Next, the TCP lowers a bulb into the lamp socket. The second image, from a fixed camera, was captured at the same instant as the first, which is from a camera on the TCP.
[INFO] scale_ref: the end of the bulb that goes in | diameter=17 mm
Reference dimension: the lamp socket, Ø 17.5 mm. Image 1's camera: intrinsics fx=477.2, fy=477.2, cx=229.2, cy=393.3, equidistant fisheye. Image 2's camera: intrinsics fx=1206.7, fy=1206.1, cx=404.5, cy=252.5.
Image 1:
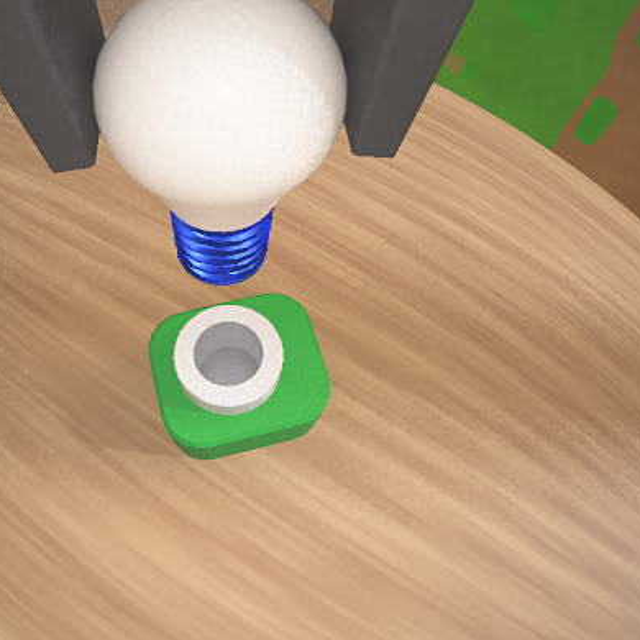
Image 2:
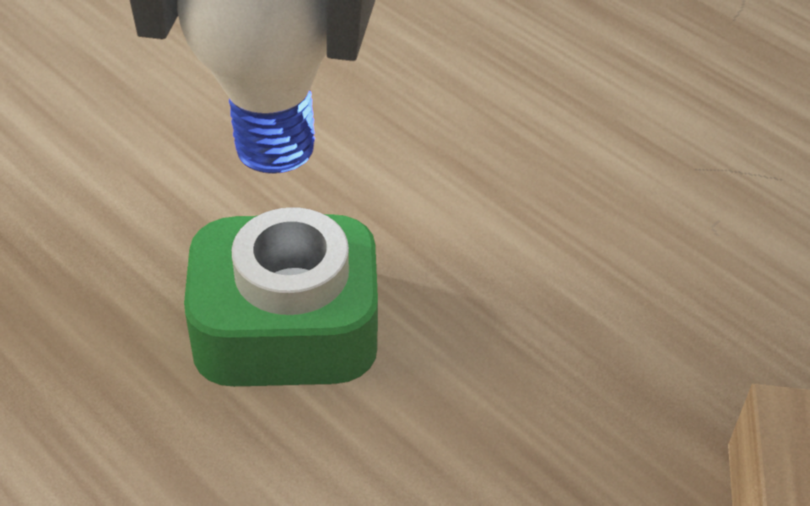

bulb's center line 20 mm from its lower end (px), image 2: (267, 73)
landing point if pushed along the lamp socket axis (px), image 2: (284, 266)
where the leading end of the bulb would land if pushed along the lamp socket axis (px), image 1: (227, 331)
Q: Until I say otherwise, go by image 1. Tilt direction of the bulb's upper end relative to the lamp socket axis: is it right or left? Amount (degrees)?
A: 1° right
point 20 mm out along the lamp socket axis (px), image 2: (285, 187)
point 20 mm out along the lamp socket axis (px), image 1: (225, 317)
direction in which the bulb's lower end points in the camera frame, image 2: [0.00, 0.69, 0.73]
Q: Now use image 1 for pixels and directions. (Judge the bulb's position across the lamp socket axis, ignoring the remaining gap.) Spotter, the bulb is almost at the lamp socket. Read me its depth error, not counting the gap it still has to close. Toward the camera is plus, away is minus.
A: -6 mm
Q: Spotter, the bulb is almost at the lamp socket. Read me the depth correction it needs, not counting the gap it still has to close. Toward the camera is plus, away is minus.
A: +6 mm
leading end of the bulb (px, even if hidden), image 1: (222, 248)
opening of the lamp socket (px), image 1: (228, 353)
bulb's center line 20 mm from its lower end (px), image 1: (221, 175)
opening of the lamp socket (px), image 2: (290, 247)
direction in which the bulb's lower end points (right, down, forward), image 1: [-0.01, 0.29, 0.96]
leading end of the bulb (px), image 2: (275, 148)
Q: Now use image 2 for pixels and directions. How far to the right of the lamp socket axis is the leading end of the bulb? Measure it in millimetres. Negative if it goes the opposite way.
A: -2
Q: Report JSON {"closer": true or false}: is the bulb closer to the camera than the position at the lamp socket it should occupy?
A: {"closer": true}
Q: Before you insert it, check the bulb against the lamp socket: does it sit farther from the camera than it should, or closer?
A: Closer
